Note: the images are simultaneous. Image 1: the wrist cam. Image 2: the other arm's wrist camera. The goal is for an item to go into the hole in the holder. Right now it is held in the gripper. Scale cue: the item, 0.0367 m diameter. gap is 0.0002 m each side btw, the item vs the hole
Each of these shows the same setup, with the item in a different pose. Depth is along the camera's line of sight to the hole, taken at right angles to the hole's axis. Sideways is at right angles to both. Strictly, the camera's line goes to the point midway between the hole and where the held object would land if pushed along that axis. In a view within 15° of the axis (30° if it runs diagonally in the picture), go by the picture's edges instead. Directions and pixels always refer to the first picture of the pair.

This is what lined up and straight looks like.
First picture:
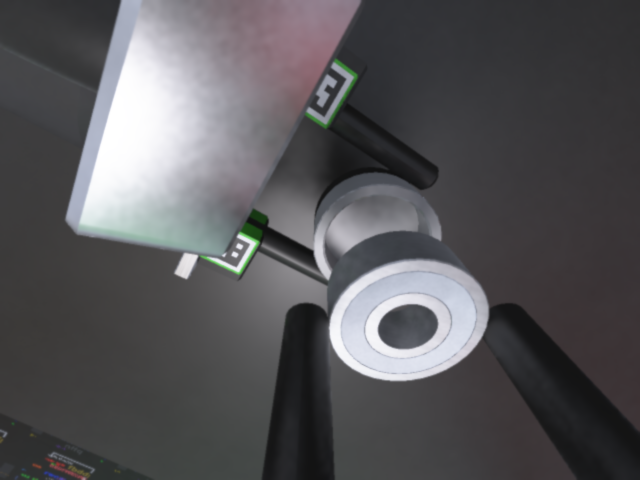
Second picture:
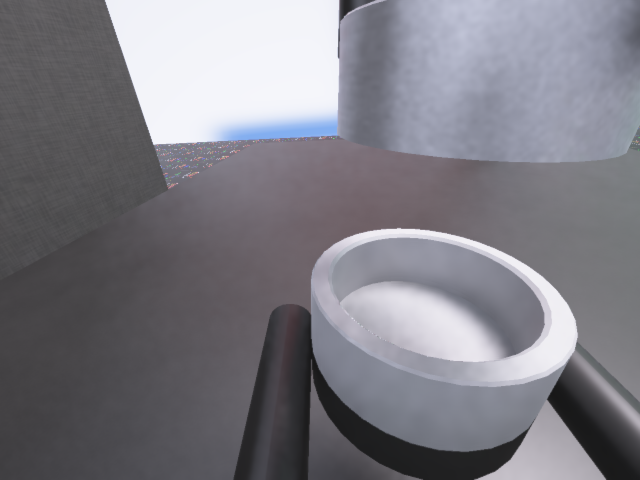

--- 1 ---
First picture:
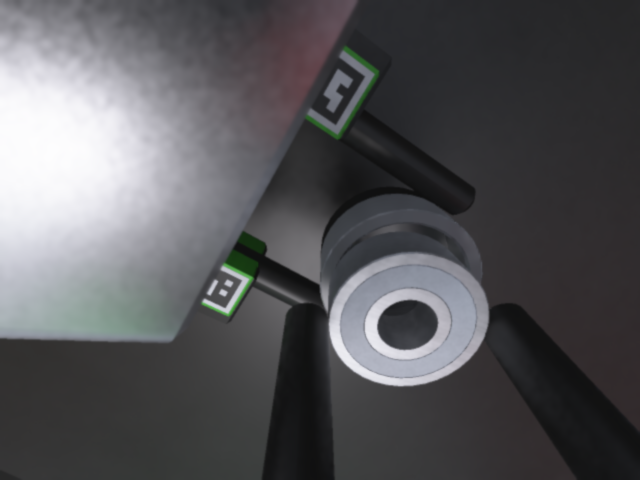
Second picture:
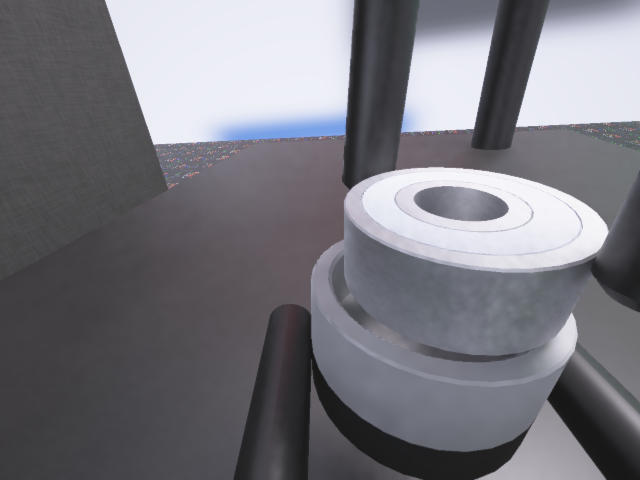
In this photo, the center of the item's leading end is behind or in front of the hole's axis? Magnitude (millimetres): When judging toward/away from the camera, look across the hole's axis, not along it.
Behind, 0.4 mm

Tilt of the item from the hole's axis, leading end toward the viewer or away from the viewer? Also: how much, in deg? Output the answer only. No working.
Away, 4°

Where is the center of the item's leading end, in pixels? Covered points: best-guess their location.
[395, 294]

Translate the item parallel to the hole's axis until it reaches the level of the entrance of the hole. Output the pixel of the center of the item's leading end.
[393, 289]

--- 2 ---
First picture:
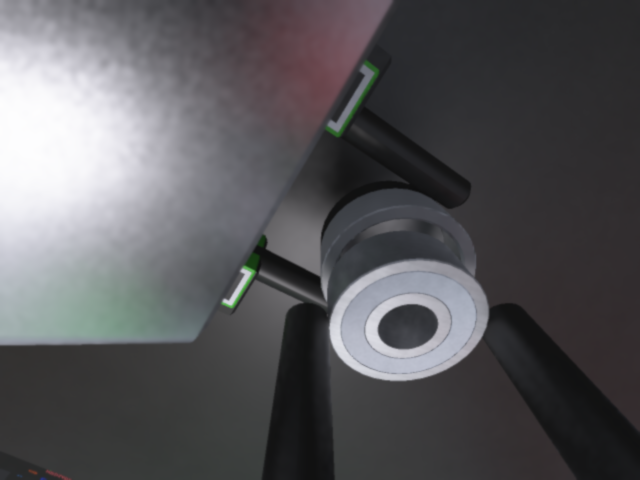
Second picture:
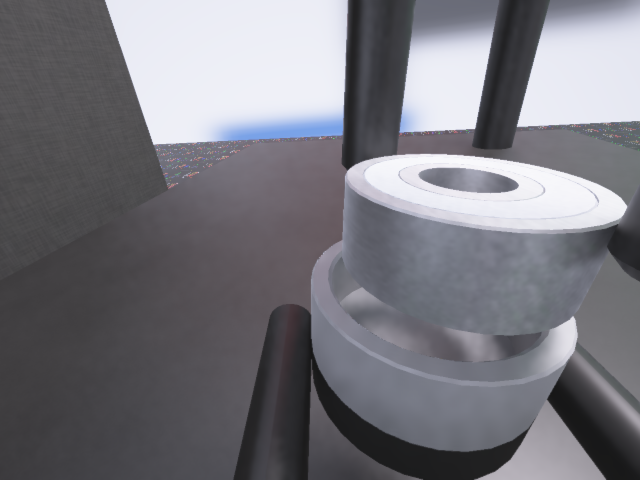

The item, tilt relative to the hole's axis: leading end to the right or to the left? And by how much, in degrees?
0°

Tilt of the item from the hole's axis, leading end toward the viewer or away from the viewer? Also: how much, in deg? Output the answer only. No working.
0°

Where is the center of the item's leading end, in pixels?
[394, 291]

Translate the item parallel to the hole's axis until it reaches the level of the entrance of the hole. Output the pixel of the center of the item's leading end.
[389, 278]
